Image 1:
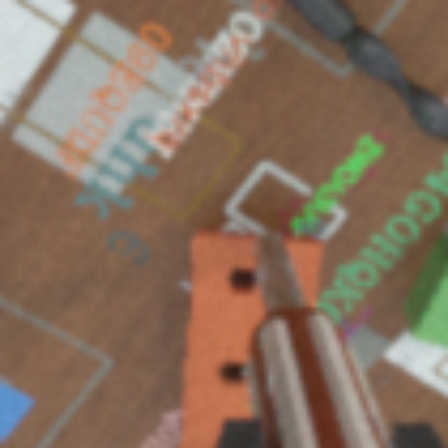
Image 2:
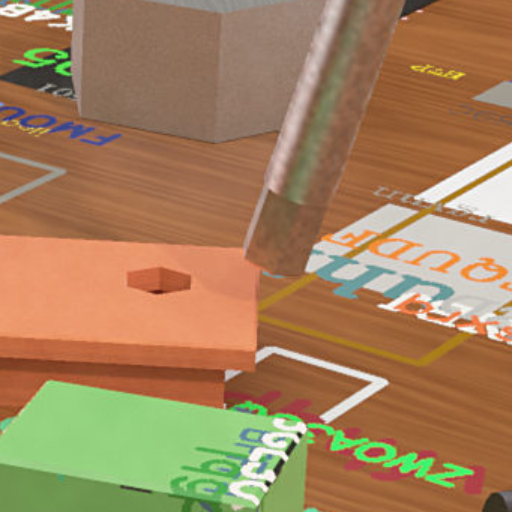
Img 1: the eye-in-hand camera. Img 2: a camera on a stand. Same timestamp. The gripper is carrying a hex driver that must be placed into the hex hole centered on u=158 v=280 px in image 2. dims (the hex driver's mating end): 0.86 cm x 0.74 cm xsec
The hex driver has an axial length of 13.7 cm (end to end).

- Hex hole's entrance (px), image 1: (242, 281)
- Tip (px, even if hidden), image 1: (268, 246)
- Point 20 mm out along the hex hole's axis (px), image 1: (243, 326)
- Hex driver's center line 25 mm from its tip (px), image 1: (276, 276)
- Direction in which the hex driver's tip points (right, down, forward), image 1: [-0.05, -0.28, 0.96]
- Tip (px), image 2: (271, 263)
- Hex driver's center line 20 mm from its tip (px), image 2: (324, 115)
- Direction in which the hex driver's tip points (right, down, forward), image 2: [-0.28, 0.88, 0.38]
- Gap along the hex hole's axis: 5 mm
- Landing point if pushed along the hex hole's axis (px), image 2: (269, 302)
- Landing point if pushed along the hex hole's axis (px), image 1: (268, 235)
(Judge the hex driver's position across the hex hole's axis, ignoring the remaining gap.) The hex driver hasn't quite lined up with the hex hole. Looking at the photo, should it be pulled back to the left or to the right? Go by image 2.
It should be pulled back to the left.
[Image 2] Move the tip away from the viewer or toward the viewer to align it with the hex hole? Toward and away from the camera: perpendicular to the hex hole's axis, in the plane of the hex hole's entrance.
Away
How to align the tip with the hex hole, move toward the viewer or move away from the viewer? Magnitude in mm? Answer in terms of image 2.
5 mm away
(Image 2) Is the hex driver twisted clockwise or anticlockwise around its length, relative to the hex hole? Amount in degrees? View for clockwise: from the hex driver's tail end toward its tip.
3° anticlockwise
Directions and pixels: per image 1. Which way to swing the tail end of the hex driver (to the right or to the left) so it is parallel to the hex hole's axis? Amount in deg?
3° left
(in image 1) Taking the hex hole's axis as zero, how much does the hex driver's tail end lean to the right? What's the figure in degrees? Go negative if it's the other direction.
3
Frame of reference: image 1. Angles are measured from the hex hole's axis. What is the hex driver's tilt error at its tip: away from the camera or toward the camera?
The tip is off by 15° away from the camera.
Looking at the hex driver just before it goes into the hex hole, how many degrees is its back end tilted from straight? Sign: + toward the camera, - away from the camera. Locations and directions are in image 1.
+15°
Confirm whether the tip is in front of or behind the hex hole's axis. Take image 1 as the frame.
In front
